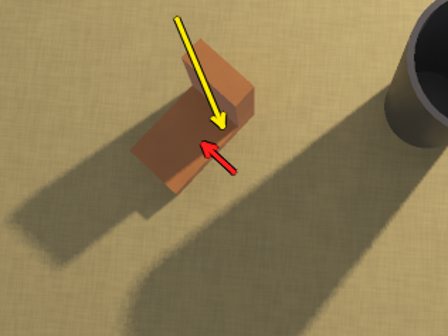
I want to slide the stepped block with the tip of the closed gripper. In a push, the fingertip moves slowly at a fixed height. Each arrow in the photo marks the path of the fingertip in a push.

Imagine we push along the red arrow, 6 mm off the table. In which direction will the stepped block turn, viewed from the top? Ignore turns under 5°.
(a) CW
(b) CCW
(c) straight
a
